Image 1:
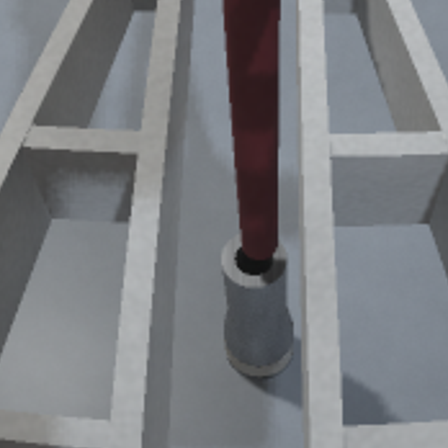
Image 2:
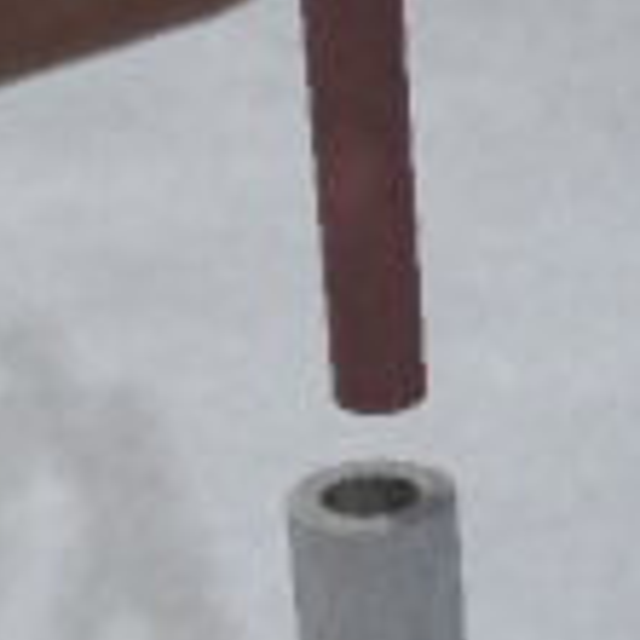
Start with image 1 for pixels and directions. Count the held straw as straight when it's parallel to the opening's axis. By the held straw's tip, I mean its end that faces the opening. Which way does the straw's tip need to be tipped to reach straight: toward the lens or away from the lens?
Toward the lens, by 4.8°.
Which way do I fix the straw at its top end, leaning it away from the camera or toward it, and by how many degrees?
Away from the camera, 4.8°
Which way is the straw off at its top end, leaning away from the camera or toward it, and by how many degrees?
Toward the camera, 4.8°
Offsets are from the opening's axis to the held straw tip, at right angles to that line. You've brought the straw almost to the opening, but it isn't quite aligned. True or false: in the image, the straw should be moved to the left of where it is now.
True
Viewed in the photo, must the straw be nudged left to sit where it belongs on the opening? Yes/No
Yes
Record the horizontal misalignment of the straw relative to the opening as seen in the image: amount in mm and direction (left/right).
1.5 mm right
